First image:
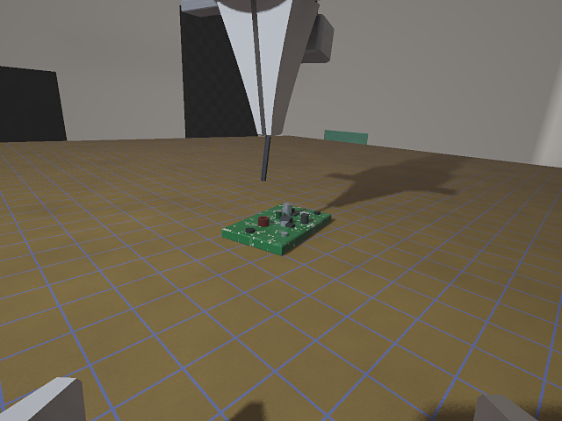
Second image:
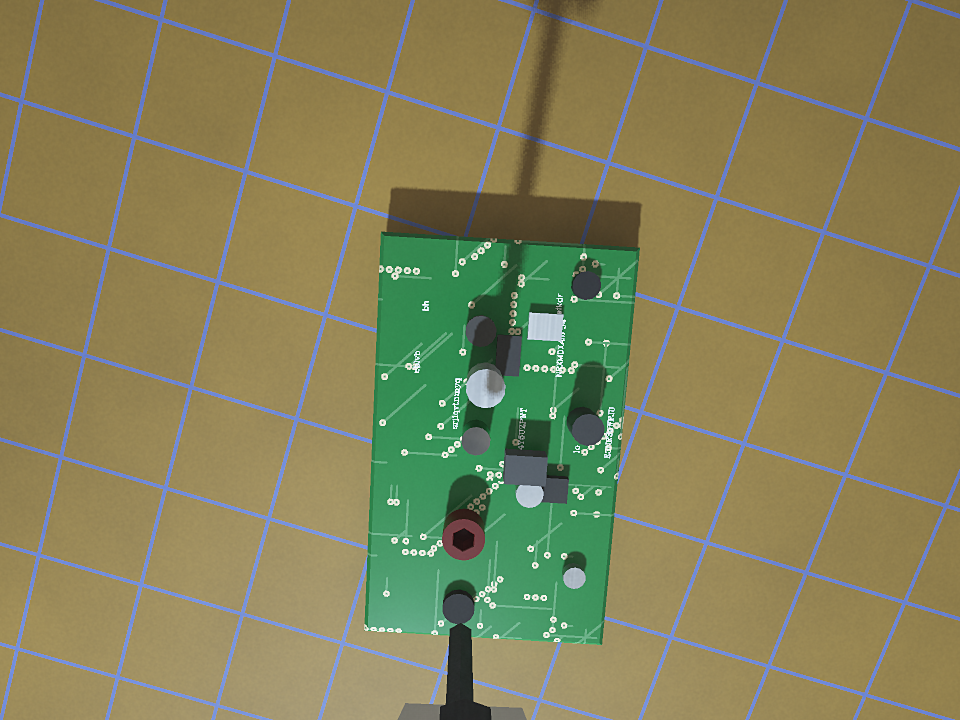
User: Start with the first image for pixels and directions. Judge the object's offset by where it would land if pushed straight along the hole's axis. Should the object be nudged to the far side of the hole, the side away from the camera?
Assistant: Yes

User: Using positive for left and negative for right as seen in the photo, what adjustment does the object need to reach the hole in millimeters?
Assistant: -1.1 mm

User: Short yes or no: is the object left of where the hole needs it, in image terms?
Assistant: Yes

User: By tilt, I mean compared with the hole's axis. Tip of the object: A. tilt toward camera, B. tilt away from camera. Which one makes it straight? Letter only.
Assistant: B

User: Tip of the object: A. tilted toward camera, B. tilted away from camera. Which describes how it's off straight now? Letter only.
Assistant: A

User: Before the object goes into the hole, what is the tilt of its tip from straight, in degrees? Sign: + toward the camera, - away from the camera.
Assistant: +6.0°

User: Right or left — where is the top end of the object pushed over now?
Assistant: It is pushed over to the right.
